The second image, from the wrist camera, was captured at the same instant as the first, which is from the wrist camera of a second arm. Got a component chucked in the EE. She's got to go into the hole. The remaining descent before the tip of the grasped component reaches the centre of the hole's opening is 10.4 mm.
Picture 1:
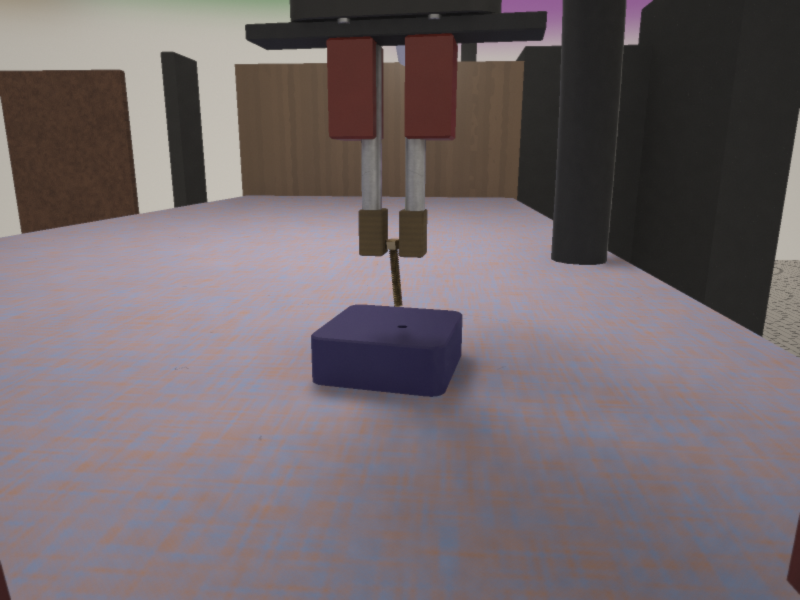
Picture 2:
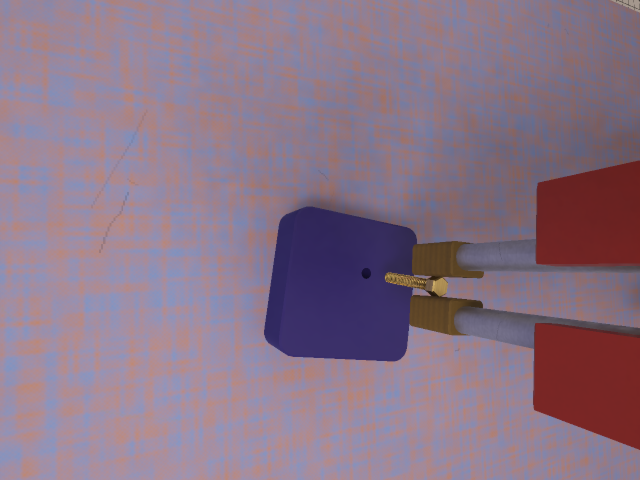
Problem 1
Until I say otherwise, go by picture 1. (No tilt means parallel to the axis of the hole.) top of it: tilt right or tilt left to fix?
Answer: right
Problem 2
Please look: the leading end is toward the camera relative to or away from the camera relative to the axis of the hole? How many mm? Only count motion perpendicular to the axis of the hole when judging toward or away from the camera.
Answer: toward, 4 mm
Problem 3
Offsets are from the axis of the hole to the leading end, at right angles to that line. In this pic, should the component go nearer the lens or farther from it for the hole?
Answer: Farther
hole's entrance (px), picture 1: (402, 326)
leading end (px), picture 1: (398, 305)
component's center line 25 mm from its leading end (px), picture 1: (393, 248)
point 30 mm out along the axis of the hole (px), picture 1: (402, 259)
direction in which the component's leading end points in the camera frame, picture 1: [0.08, 0.97, 0.25]
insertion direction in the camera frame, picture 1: [0.00, 0.97, 0.23]
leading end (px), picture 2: (388, 277)
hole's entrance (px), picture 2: (366, 273)
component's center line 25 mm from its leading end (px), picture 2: (432, 285)
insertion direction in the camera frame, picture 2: [-0.40, 0.06, 0.91]
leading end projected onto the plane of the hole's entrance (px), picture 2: (374, 276)
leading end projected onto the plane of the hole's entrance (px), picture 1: (398, 329)
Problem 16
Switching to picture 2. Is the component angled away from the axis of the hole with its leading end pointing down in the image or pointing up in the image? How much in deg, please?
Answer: up, 5 deg
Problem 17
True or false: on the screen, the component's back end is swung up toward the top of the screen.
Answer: False
